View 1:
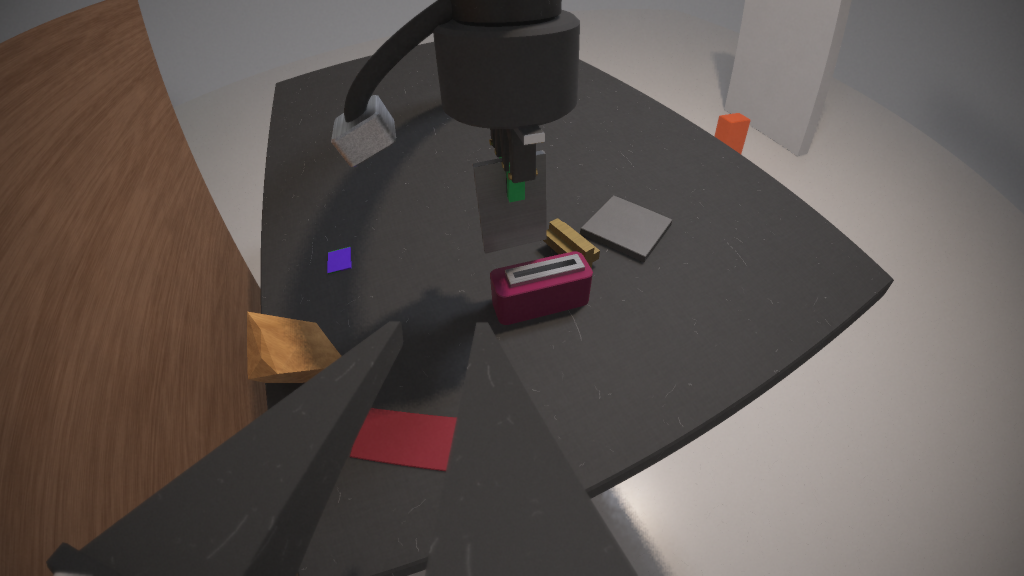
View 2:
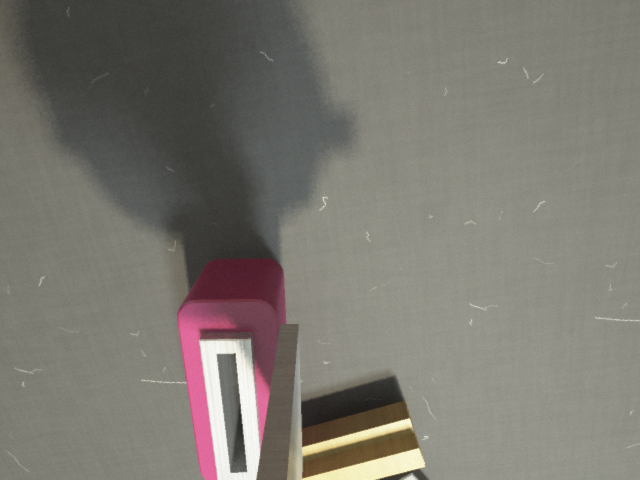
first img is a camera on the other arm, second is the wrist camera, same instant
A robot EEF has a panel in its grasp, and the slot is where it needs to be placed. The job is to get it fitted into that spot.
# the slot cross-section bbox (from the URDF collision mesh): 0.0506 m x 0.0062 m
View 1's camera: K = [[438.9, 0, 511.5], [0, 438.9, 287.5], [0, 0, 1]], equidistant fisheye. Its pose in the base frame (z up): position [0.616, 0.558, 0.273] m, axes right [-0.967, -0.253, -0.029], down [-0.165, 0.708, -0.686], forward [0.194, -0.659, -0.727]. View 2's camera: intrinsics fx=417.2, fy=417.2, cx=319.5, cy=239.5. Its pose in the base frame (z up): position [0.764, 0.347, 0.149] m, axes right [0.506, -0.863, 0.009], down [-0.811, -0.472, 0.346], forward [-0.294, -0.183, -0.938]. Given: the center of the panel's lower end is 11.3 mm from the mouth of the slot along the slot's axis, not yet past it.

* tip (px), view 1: [515, 244]
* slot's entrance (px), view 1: [545, 268]
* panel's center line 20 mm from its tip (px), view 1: [513, 224]
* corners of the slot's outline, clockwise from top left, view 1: [512, 272], [574, 258], [577, 263], [515, 278]
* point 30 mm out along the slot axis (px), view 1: [546, 238]
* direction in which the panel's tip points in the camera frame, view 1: [0.06, 0.68, 0.73]
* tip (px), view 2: [292, 397]
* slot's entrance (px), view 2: [232, 416]
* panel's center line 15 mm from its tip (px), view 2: [289, 435]
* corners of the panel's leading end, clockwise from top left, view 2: [280, 323], [298, 323], [302, 461], [286, 462]
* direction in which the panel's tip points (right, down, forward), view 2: [-0.01, -0.32, 0.95]
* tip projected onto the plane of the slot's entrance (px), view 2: [294, 372]
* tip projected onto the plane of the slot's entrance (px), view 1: [515, 255]
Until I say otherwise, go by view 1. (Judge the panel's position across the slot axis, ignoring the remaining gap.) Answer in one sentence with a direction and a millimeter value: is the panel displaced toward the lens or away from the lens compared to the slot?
It is displaced 15 mm away from the lens.
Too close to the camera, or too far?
Too far.
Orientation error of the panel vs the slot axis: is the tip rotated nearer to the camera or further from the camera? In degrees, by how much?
0°
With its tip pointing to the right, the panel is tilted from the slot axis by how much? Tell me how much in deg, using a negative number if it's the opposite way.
1
